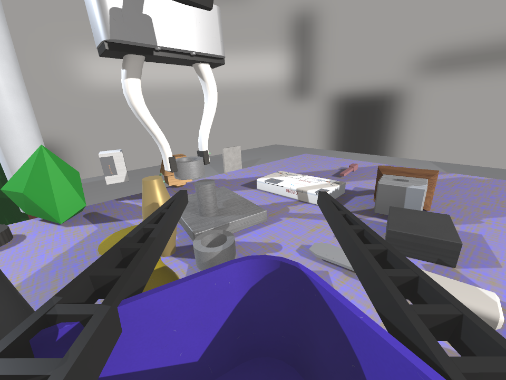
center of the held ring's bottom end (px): (190, 175)
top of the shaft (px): (204, 182)
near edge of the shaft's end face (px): (205, 184)
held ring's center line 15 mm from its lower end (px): (188, 162)
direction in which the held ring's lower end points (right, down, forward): [0.05, 0.94, 0.33]
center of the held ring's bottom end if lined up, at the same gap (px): (204, 180)
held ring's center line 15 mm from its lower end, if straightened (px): (188, 162)
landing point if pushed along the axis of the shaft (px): (190, 177)
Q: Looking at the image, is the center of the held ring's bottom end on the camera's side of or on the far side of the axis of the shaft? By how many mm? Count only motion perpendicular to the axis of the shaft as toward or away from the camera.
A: Can't tell exactly from this view: probably between 23.0 mm to the far side and 39.0 mm to the far side. A closer look or another angle would help.
